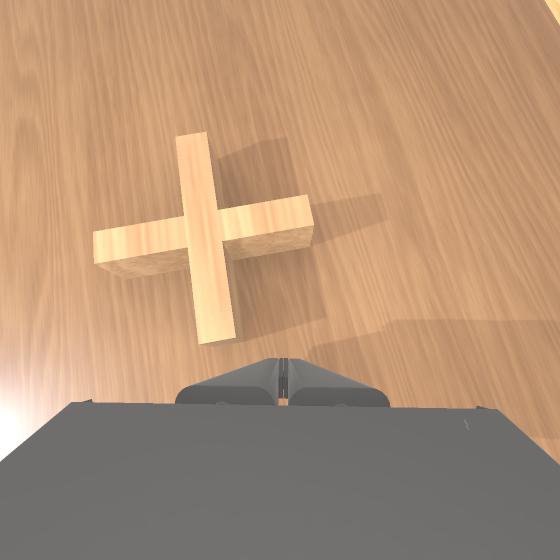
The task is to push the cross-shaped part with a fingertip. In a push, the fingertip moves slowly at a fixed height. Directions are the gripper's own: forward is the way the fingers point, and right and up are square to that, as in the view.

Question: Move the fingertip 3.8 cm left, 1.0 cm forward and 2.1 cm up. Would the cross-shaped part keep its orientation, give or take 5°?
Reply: No
